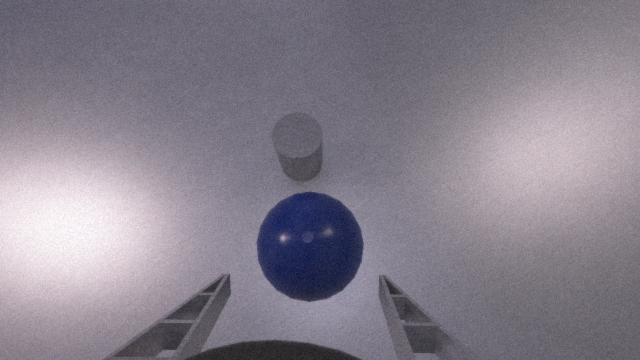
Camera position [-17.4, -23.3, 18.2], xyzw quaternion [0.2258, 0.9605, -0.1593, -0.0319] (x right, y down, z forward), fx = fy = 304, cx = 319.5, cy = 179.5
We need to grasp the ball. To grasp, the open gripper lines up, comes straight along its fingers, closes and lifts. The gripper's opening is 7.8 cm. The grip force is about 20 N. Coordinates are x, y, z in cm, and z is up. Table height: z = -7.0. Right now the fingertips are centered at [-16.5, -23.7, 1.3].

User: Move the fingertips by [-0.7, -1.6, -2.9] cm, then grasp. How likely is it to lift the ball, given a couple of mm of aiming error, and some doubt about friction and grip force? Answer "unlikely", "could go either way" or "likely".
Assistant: could go either way
